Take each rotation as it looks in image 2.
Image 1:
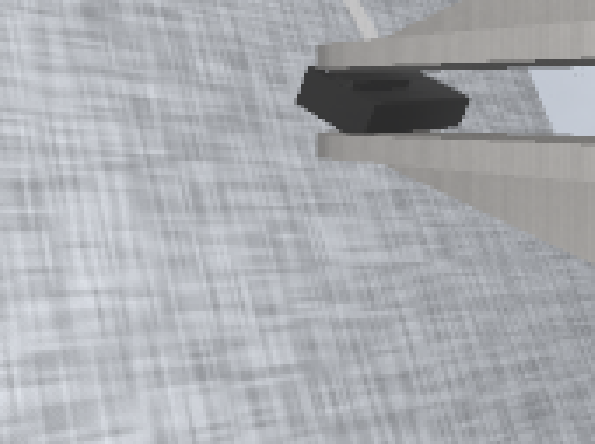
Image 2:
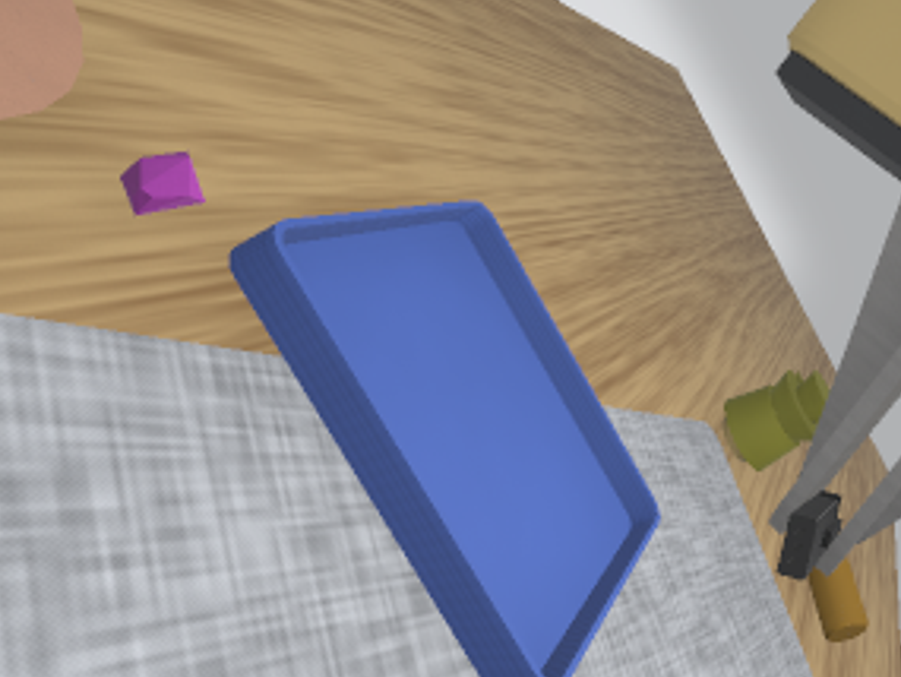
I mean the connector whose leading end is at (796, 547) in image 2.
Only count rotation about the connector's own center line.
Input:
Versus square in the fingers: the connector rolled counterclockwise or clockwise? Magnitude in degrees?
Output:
Counterclockwise, 26°
